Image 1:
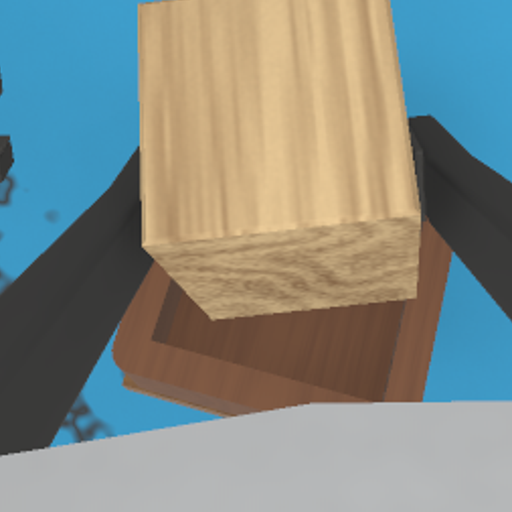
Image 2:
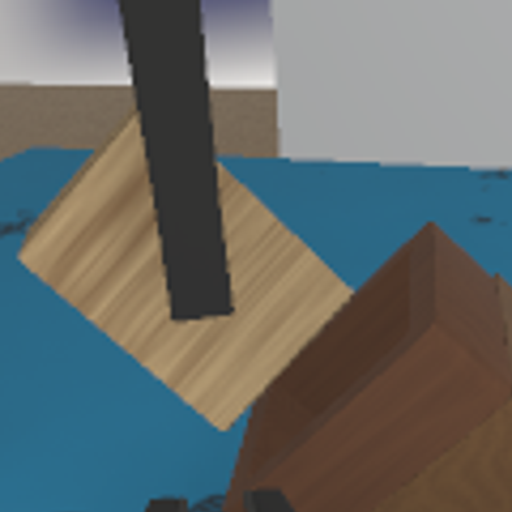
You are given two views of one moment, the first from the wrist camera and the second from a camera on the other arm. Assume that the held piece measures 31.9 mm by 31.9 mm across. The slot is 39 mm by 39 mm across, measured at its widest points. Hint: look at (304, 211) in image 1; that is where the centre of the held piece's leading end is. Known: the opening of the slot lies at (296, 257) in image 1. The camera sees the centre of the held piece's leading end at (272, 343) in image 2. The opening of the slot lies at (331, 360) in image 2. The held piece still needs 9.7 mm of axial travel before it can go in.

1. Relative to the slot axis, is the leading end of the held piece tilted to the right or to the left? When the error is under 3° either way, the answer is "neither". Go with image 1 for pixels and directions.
right
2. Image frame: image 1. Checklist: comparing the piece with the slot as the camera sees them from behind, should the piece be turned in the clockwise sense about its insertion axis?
Yes
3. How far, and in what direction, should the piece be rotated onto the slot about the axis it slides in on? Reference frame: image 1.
20 degrees clockwise
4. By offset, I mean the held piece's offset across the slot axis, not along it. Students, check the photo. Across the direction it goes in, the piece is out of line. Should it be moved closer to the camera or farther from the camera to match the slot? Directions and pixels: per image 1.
Closer
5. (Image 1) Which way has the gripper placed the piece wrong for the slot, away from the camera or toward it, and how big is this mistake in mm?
Away from the camera, 5 mm.
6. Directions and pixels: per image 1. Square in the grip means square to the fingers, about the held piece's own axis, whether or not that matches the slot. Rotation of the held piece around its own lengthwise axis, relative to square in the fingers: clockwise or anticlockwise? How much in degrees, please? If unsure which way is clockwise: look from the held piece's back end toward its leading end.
0°
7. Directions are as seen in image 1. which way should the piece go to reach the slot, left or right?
left
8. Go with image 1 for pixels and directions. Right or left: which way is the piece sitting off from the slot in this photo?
right
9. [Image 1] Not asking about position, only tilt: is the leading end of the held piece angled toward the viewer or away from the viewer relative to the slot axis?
away
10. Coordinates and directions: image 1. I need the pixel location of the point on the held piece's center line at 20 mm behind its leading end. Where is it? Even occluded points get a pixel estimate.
(291, 170)
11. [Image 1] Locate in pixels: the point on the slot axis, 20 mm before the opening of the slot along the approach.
(293, 219)
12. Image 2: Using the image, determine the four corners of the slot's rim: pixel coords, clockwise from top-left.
(273, 380), (410, 248), (408, 334), (245, 481)
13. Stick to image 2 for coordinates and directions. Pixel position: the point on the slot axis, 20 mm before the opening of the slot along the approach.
(248, 288)
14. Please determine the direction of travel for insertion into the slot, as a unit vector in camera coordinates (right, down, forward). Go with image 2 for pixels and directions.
[0.76, 0.61, 0.23]
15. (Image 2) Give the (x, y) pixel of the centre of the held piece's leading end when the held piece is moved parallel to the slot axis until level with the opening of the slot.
(312, 377)
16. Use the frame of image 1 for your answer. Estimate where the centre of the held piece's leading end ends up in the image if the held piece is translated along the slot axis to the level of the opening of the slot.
(305, 230)
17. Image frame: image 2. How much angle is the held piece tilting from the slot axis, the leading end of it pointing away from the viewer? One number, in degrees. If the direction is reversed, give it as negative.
+5
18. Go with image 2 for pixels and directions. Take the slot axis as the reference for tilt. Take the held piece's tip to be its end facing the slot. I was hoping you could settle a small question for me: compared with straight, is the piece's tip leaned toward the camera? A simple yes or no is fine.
No
